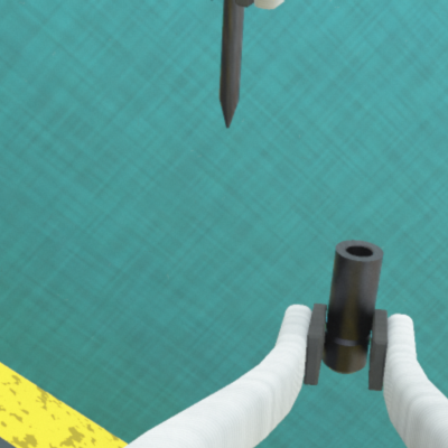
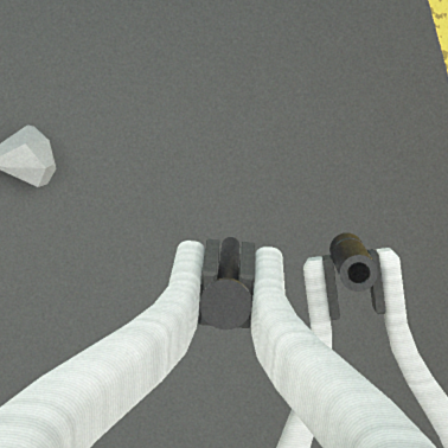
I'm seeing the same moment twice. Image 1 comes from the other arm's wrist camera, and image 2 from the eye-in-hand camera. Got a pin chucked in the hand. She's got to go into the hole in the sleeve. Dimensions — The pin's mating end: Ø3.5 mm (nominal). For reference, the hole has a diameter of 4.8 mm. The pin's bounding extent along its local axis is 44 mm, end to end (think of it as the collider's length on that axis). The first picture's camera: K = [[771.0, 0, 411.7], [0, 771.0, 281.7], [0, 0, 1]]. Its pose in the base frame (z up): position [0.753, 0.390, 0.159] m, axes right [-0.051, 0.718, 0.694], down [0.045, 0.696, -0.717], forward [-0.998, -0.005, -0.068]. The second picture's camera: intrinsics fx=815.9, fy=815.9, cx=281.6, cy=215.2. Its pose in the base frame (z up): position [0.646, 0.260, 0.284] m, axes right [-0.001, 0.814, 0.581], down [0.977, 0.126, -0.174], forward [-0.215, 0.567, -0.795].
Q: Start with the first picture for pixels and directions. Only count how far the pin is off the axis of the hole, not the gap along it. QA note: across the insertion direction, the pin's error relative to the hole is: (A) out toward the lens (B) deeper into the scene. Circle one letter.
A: B
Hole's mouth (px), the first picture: [359, 250]
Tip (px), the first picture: [227, 127]
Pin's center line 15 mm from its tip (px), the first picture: [231, 43]
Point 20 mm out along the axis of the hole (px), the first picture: [375, 140]
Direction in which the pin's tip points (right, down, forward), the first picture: [-0.16, 0.88, 0.45]
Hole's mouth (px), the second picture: [358, 273]
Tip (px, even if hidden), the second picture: [231, 239]
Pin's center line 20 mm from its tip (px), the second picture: [229, 264]
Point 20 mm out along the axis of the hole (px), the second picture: [372, 300]
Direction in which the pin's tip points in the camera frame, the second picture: [-0.04, -0.20, 0.98]
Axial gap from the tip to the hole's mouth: 13.8 mm
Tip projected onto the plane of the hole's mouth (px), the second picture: [232, 225]
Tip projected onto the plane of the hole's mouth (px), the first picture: [224, 198]
